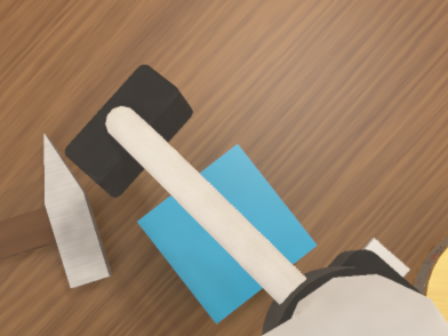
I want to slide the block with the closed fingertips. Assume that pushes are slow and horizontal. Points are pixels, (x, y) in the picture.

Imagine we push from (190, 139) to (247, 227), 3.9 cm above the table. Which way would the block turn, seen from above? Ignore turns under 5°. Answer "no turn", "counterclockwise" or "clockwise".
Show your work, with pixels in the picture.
In the picture, it goes mostly down.
The center of mass is at (224, 235).
The push's line passes right of the center of mass.
Pushing down, right of the center of mass, turns it clockwise.
Answer: clockwise
